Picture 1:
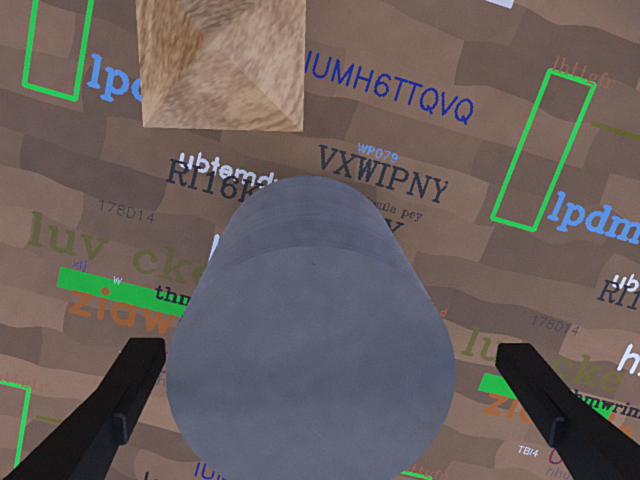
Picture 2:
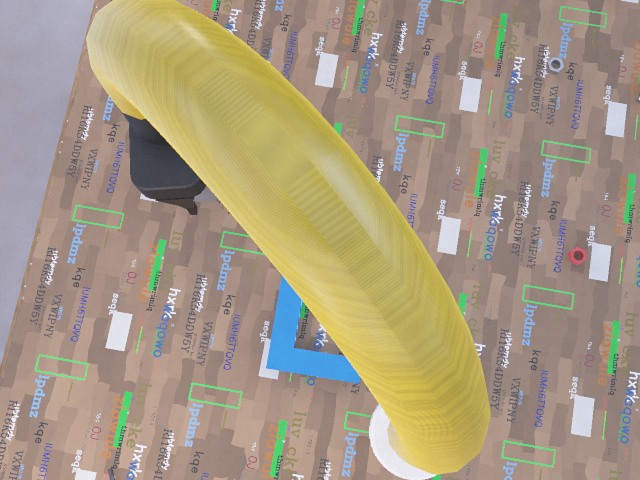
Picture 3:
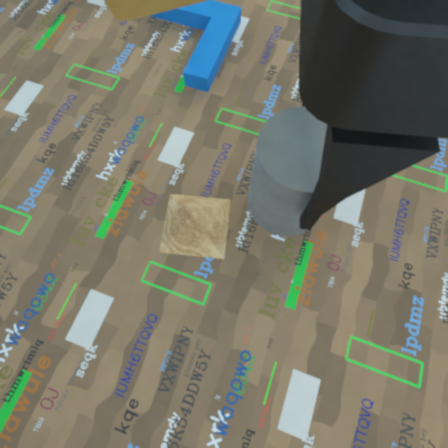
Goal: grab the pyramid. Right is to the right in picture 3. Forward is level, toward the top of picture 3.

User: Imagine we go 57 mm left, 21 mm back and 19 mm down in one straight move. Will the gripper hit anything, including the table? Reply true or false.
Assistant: false
